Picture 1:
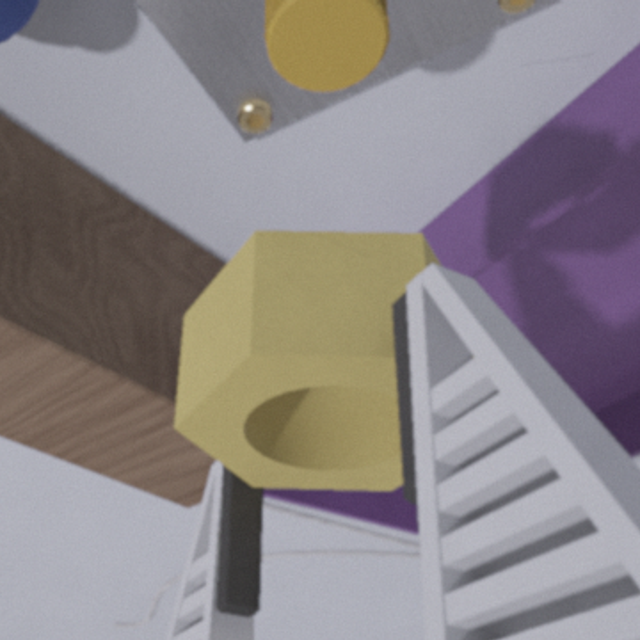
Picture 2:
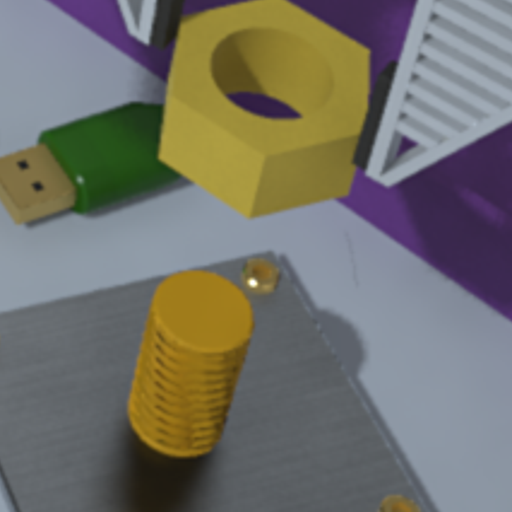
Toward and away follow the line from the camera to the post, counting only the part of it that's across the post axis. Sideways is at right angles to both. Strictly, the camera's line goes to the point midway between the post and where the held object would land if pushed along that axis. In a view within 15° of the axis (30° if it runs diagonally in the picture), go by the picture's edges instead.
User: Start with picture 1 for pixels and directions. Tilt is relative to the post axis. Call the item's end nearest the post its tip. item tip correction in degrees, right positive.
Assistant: -2

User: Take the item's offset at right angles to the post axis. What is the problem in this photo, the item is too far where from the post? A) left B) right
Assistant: A

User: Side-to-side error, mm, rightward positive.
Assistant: -1.7 mm

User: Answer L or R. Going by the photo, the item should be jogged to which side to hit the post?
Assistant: R
